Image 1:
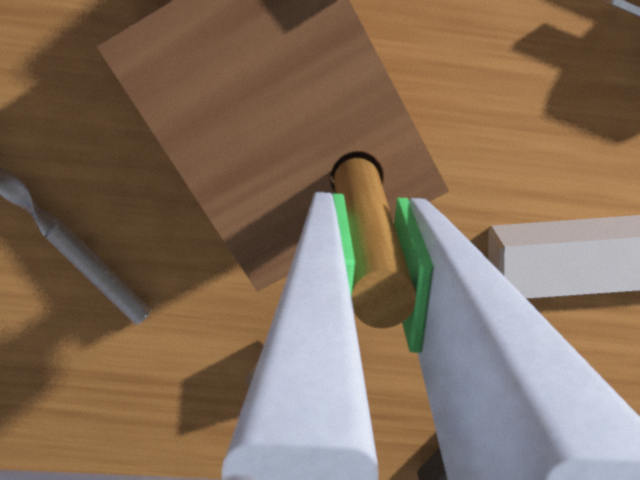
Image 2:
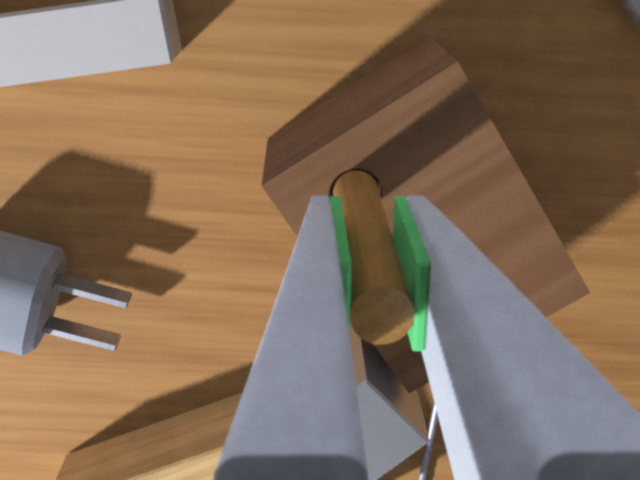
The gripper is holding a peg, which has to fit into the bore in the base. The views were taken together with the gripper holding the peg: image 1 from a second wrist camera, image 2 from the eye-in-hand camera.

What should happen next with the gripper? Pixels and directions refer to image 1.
It's lined up and straight, so push it straight in.
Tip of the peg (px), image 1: [356, 180]
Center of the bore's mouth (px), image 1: [356, 177]
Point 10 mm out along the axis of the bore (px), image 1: [360, 192]
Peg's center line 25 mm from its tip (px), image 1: [366, 222]
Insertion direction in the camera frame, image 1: [-0.03, -0.37, 0.93]
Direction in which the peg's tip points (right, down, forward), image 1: [-0.03, -0.37, 0.93]
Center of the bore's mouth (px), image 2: [355, 194]
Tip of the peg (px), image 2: [355, 192]
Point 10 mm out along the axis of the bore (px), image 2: [359, 210]
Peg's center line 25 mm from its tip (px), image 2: [365, 236]
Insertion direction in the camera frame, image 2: [-0.03, -0.37, 0.93]
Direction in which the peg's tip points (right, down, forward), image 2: [-0.03, -0.37, 0.93]
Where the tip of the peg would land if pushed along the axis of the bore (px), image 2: [355, 191]
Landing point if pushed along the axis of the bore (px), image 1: [356, 179]
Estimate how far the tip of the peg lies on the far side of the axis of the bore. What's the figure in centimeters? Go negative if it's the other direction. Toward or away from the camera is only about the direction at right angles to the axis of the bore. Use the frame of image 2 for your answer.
-0.1
